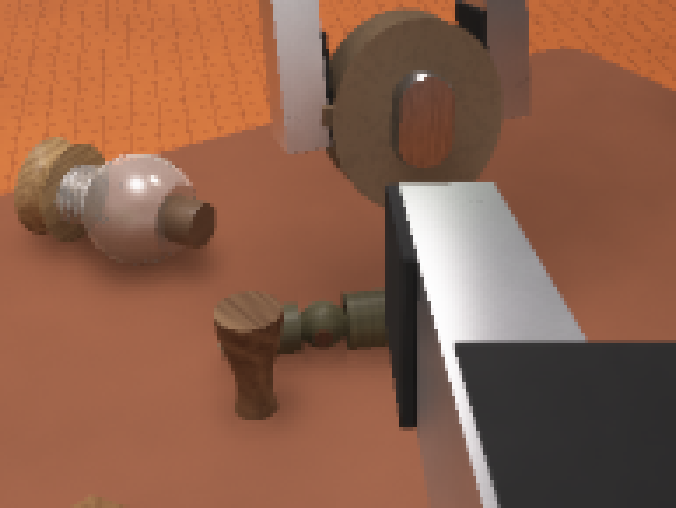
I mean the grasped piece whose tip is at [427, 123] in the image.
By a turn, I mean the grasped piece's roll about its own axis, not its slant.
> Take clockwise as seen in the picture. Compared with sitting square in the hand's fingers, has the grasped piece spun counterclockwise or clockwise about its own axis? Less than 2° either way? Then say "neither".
clockwise
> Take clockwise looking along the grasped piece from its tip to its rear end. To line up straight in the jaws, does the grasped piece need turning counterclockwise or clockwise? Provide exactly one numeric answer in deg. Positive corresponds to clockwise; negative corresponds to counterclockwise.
-7
